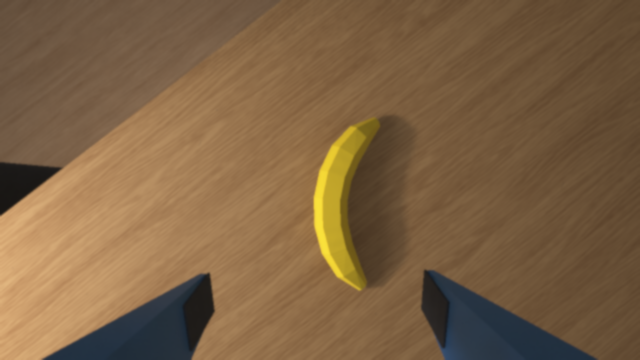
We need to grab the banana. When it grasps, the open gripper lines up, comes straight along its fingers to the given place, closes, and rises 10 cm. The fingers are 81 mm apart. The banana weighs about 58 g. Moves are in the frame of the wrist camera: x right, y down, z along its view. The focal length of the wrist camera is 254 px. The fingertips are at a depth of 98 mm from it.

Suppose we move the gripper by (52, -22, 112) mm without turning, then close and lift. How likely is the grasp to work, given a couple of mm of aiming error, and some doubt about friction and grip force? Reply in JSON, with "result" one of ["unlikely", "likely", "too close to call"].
{"result": "unlikely"}

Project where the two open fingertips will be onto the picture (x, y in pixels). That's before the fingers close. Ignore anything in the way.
(332, 205) and (430, 204)

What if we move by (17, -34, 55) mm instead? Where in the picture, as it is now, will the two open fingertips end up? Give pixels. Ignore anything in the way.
(278, 196) and (412, 194)

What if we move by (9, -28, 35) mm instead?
(257, 209) and (411, 206)

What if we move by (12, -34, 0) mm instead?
(242, 205) and (452, 201)

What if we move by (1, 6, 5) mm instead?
(221, 302) and (421, 299)

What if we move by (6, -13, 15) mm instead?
(240, 248) and (422, 245)

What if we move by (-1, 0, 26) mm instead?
(233, 269) and (399, 266)

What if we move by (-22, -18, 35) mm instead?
(198, 228) and (352, 226)

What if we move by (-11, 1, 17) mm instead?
(205, 277) and (383, 274)
